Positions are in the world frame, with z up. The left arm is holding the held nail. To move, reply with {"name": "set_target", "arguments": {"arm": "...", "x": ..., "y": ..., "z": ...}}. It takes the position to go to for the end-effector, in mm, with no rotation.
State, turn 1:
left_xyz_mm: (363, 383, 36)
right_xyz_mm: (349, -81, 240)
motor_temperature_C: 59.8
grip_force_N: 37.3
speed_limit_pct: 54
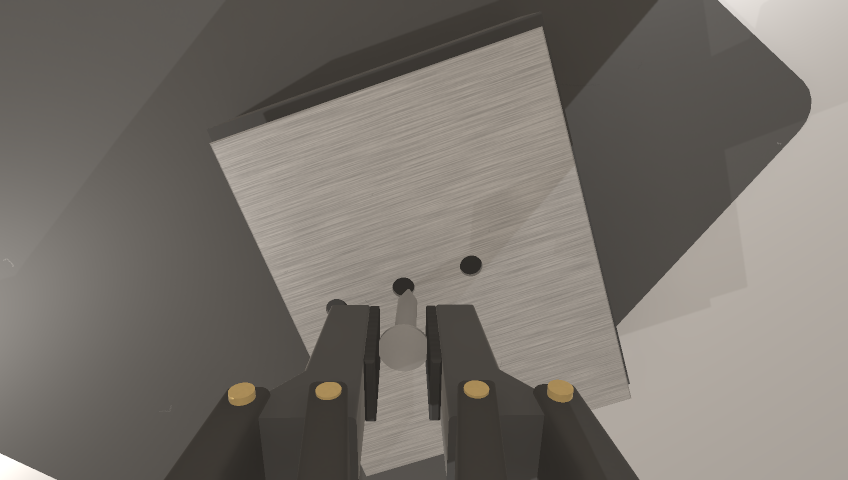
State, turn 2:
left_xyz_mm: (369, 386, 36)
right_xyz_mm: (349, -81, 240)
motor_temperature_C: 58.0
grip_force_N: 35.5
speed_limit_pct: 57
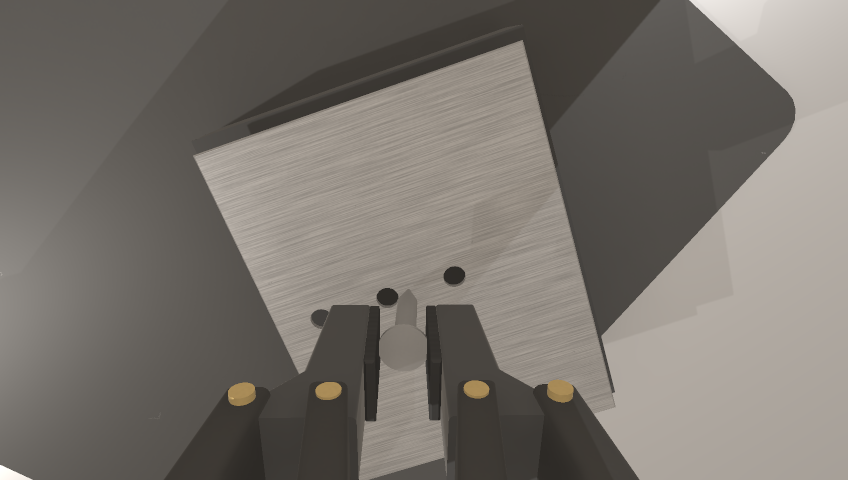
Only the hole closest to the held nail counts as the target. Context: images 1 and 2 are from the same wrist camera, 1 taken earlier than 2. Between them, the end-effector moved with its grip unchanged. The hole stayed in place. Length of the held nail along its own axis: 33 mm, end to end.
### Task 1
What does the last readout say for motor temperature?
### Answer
58.0 C
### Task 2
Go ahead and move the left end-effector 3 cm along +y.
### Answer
{"name": "set_target", "arguments": {"arm": "left", "x": 369, "y": 416, "z": 36}}
